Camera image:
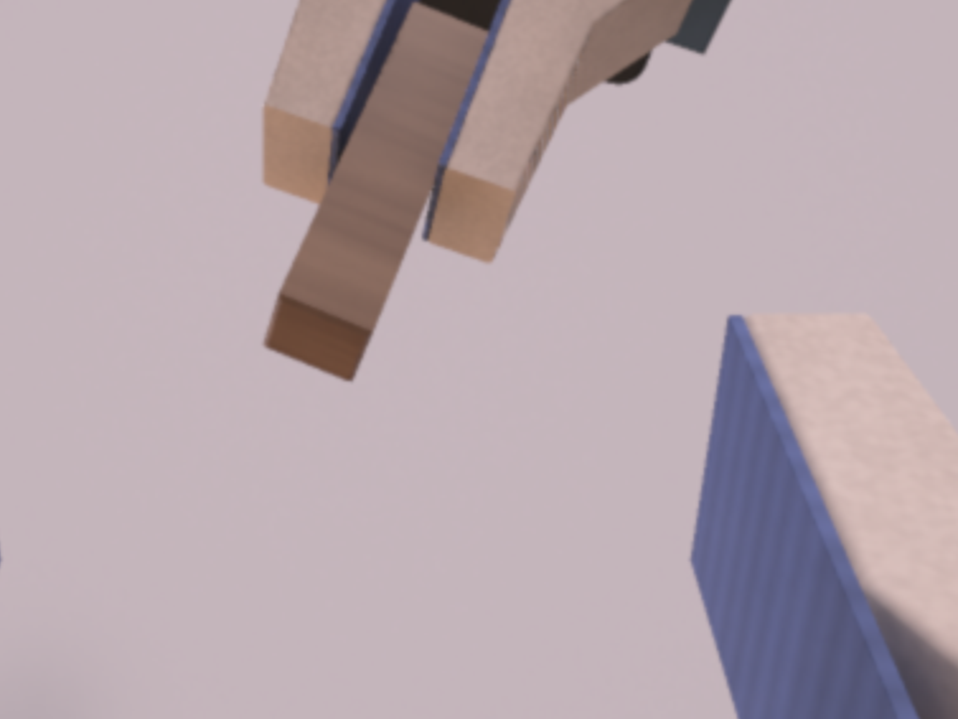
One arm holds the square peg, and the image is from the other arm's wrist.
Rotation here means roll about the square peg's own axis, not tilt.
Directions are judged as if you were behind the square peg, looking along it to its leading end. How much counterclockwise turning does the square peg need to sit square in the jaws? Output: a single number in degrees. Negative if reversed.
-5
